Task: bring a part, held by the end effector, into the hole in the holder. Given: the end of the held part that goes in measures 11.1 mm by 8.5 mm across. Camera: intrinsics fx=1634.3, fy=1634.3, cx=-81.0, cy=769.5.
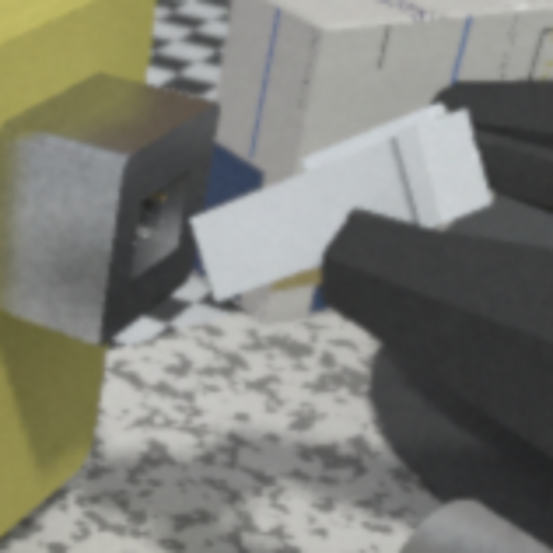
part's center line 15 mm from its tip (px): (358, 201)
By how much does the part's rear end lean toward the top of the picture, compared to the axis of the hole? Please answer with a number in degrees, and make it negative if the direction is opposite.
32
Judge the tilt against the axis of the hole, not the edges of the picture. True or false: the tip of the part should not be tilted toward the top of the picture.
False
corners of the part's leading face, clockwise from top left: (188, 219), (239, 203), (263, 282), (214, 302)
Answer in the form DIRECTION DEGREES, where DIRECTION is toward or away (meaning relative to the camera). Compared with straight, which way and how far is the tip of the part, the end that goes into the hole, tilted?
away 15
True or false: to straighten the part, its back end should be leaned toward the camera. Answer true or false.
false
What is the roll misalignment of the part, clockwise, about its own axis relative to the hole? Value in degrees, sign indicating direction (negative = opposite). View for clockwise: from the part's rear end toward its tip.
9
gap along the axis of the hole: 9 mm
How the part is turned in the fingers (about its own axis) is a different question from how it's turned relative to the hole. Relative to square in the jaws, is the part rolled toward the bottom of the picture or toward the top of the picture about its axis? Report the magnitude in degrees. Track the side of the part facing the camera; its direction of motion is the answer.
up, 23°
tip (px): (226, 252)
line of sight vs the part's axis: 62°
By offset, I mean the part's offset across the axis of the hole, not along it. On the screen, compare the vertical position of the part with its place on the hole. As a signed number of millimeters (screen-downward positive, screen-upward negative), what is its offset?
+1 mm
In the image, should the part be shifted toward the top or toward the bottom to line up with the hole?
Toward the top
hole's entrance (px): (160, 224)
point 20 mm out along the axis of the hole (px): (336, 276)
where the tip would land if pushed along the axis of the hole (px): (151, 229)
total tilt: 35°
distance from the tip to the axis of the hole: 2 mm
